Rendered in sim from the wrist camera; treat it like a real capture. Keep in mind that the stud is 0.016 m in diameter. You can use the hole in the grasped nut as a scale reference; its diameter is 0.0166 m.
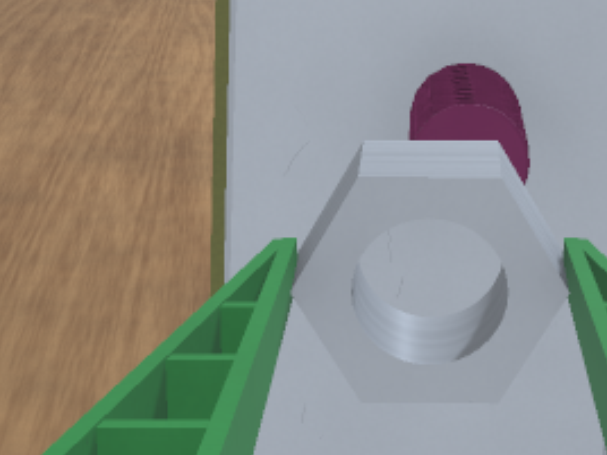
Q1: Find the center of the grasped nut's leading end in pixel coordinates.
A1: (430, 249)
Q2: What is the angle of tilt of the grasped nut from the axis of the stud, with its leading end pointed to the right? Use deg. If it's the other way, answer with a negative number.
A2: 0
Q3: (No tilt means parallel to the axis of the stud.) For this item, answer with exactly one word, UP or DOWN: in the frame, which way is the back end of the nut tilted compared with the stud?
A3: DOWN
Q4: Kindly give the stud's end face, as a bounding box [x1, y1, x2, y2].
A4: [412, 108, 526, 218]
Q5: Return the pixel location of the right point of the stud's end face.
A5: (526, 164)
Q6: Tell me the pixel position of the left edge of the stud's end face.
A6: (412, 164)
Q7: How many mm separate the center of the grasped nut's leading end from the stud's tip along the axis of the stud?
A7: Can't tell exactly when looking along the axis: roughly 23 to 47 mm. A side view would settle it.
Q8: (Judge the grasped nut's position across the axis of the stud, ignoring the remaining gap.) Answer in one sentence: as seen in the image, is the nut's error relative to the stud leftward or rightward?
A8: Its error is leftward.
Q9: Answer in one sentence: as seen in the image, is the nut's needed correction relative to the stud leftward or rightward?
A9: Its needed correction is rightward.
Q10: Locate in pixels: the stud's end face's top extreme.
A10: (469, 108)
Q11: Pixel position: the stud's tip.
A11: (469, 164)
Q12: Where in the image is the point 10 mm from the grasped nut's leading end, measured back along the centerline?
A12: (430, 280)
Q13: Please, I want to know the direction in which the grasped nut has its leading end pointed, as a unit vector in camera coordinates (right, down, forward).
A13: [0.01, -0.34, 0.94]
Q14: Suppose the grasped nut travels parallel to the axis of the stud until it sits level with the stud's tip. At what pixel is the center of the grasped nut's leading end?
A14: (431, 184)
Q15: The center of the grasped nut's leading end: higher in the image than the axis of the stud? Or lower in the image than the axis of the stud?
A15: Lower
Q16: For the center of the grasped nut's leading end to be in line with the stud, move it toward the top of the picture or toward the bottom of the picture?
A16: Up
